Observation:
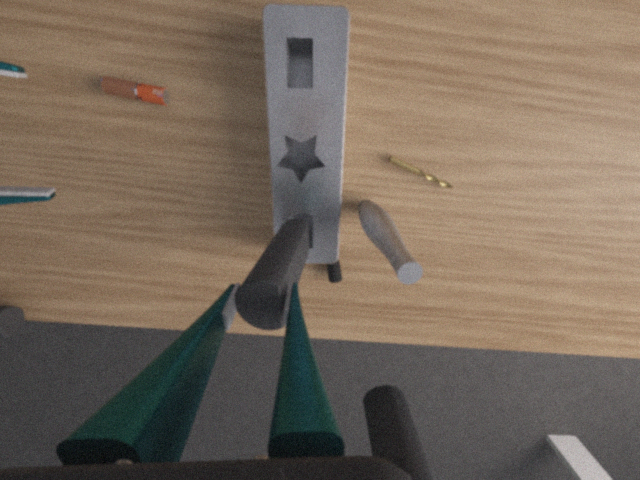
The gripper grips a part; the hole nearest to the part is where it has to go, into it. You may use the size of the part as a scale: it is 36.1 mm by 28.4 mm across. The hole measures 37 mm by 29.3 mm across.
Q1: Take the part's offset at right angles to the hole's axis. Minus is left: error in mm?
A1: -3 mm
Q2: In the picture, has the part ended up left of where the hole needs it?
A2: Yes
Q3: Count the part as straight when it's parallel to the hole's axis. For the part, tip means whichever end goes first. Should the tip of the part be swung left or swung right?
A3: It should be swung left.
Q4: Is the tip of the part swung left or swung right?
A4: It's swung right.
